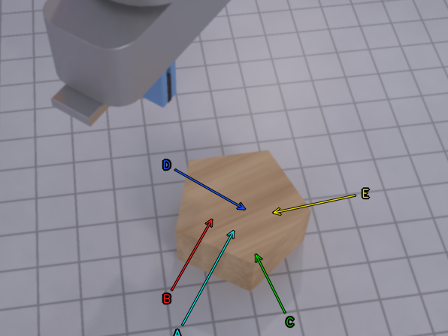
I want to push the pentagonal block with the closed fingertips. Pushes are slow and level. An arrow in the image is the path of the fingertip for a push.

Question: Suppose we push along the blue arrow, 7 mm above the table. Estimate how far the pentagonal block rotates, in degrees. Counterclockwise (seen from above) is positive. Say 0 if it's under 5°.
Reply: -17
